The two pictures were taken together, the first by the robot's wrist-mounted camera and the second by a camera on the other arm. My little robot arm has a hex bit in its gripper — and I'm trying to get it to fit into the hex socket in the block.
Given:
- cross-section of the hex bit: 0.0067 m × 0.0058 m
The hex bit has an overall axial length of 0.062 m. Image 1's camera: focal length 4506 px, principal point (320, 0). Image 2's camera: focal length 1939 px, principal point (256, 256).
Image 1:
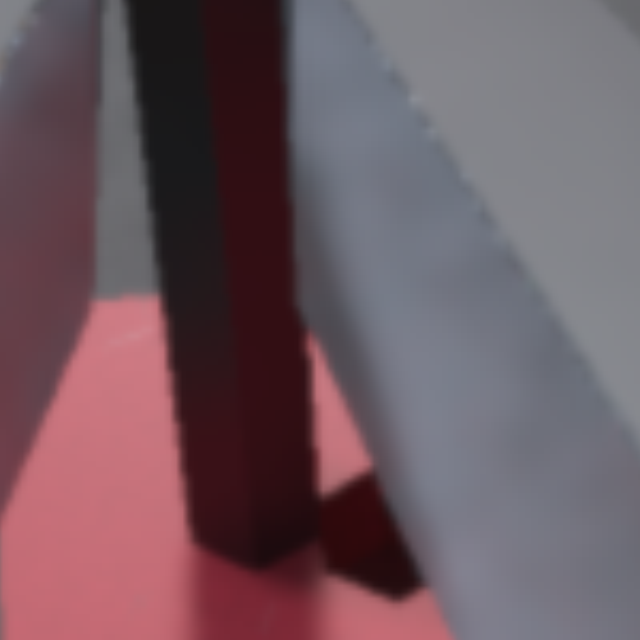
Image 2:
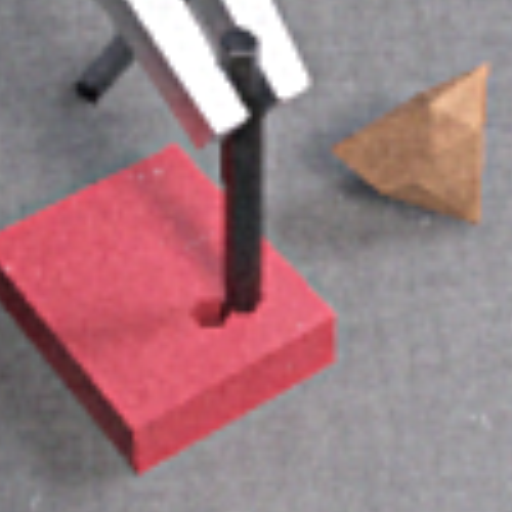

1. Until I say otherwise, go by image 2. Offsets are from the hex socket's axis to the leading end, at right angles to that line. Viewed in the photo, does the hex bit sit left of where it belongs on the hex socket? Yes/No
No
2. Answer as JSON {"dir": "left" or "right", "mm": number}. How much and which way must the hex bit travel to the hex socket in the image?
{"dir": "left", "mm": 5.7}
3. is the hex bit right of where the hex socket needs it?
yes
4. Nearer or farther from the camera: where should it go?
nearer
